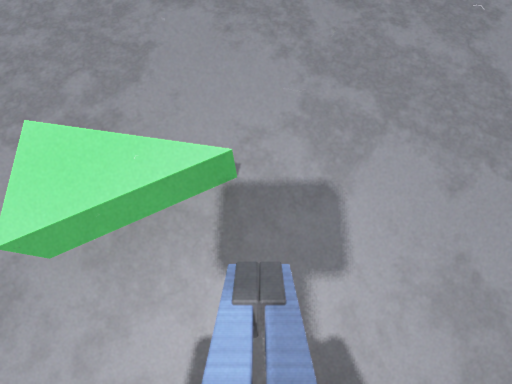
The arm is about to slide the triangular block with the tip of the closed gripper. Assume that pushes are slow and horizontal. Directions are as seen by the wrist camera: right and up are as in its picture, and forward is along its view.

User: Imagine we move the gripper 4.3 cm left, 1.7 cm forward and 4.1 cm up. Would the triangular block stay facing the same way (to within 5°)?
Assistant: No.
